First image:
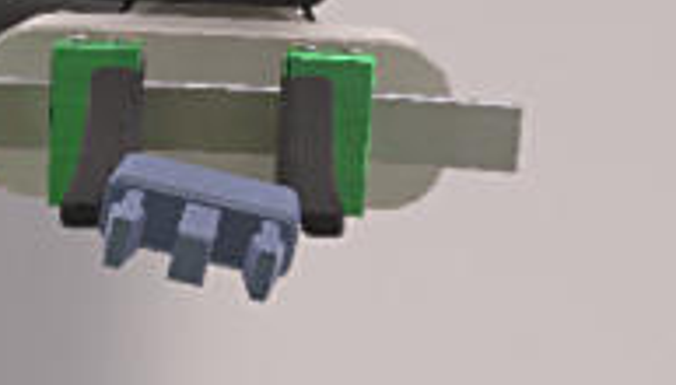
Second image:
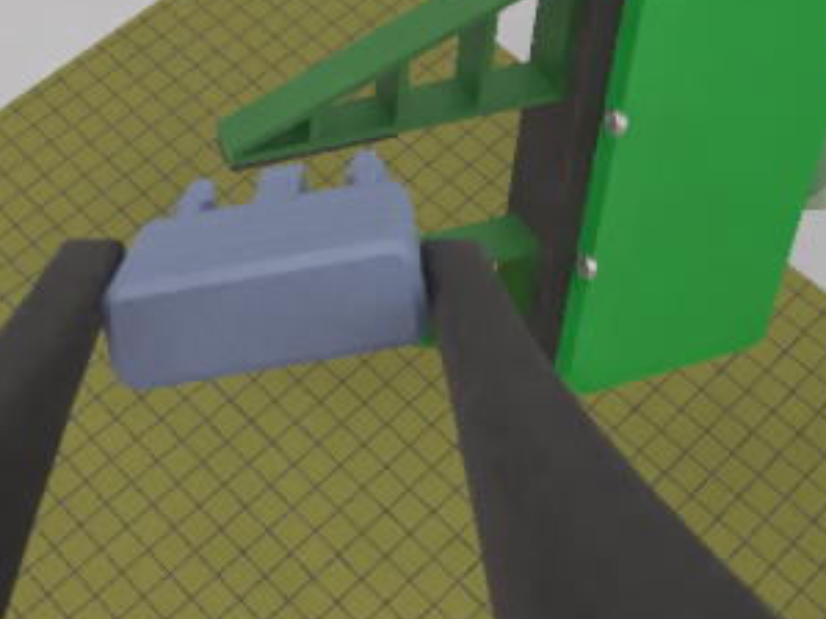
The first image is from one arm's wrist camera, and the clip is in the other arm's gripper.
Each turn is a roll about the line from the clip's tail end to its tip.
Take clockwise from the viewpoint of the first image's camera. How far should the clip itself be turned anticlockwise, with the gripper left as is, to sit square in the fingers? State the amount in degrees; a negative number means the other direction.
+11

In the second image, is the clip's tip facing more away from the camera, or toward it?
Away
